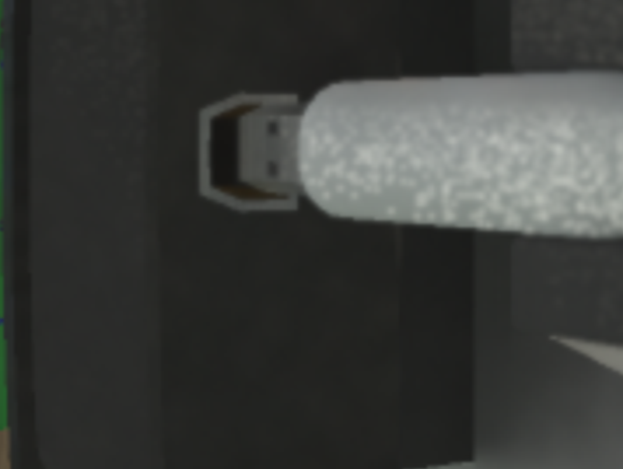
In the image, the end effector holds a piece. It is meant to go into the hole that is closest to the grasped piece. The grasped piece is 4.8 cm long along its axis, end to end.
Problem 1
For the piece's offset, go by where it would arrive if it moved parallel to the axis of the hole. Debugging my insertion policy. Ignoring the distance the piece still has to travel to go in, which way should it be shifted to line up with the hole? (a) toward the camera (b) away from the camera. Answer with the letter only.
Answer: a
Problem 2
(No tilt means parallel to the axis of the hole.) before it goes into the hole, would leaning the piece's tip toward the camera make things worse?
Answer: yes
